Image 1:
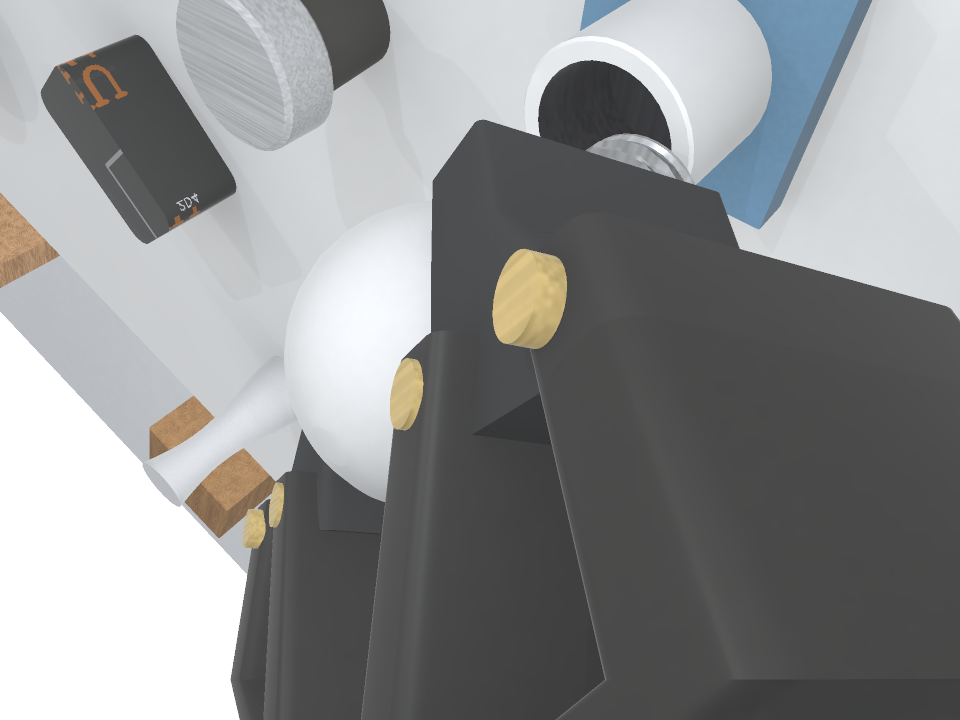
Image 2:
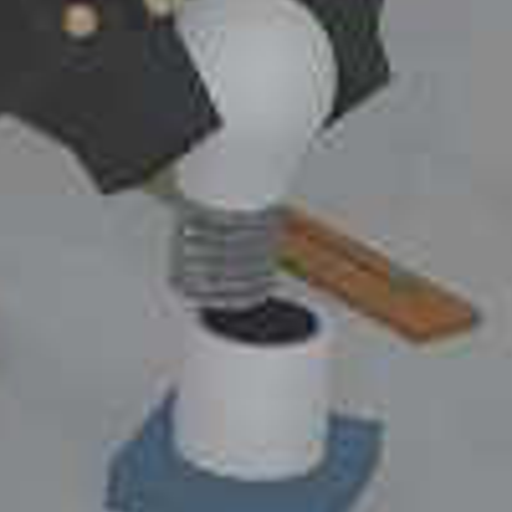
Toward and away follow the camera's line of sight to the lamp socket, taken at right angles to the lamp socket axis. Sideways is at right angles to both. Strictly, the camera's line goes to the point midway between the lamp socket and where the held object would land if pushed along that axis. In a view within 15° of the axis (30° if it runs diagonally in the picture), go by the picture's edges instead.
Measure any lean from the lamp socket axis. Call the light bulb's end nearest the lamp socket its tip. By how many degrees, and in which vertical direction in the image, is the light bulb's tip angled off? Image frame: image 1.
2° down
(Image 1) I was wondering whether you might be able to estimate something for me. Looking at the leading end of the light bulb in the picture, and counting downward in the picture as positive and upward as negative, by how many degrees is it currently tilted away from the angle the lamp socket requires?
+2°
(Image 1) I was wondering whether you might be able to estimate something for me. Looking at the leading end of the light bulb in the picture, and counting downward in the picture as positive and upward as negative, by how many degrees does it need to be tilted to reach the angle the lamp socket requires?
-2°
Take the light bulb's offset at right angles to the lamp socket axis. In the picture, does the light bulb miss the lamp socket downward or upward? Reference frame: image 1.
It misses downward in the picture.
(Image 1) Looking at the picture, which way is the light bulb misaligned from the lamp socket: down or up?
Down
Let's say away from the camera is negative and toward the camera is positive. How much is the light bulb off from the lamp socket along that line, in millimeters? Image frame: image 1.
+1 mm
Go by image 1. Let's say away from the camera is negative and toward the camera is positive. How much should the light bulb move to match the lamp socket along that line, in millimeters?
-1 mm
